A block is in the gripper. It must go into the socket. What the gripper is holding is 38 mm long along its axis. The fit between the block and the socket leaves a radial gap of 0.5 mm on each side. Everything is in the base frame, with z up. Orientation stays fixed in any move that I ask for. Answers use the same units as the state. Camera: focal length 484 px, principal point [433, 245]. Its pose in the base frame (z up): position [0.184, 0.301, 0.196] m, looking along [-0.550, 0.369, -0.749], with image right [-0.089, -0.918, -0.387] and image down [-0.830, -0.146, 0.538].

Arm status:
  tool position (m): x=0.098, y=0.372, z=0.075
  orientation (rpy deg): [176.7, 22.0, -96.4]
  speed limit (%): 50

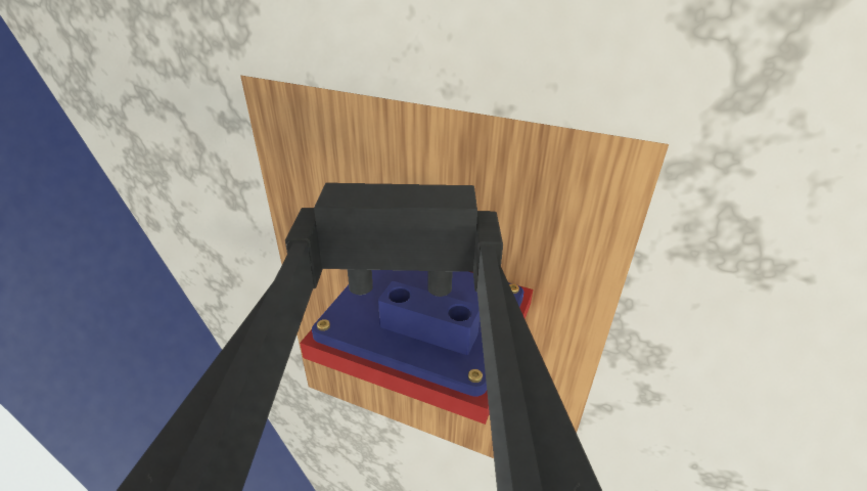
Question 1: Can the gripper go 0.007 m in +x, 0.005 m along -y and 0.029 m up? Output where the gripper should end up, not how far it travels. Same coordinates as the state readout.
x=0.105, y=0.367, z=0.104
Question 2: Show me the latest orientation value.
[176.7, 22.0, -96.4]
